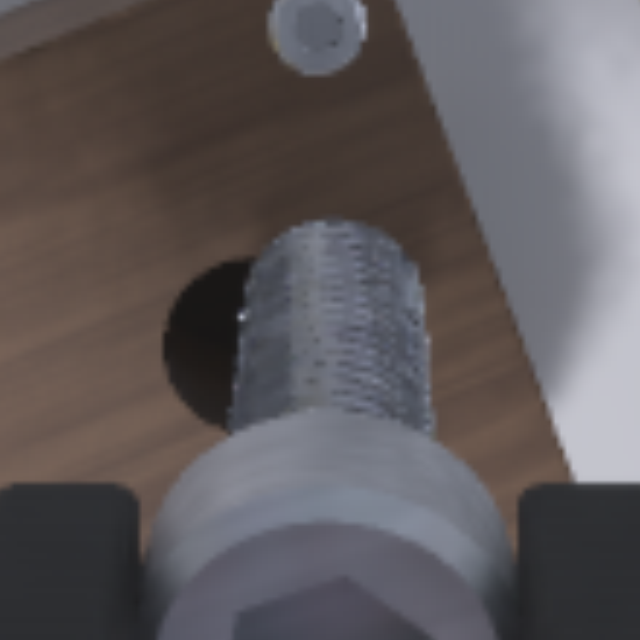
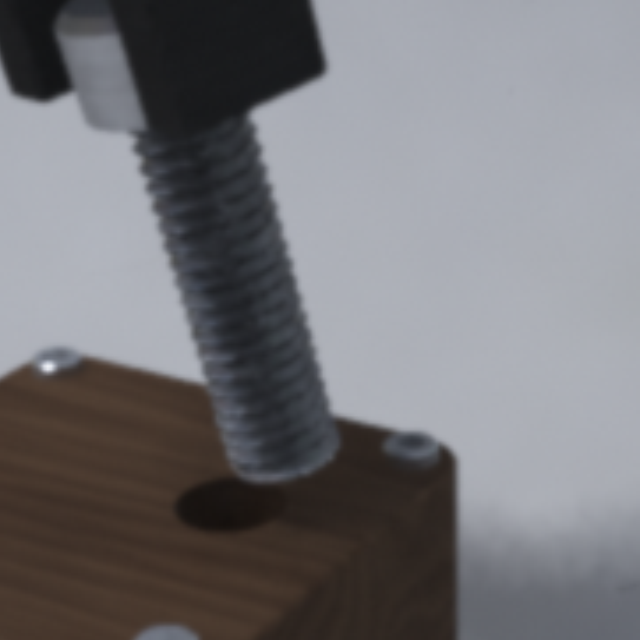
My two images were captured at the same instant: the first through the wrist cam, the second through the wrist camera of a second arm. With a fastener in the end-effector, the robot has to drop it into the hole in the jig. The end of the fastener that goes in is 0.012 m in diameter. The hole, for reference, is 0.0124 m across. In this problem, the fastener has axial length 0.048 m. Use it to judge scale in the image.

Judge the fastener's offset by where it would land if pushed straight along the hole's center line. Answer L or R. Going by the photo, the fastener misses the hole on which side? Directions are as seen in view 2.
R
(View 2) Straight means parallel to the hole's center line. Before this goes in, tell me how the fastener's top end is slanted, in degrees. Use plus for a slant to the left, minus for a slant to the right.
+10.7°
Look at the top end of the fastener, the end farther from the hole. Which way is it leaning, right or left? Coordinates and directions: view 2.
Left
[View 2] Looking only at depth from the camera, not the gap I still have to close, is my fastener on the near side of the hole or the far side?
It's on the near side.
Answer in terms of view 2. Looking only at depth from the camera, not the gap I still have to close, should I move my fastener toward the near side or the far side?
Toward the far side.
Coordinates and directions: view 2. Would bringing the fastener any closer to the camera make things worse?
Yes
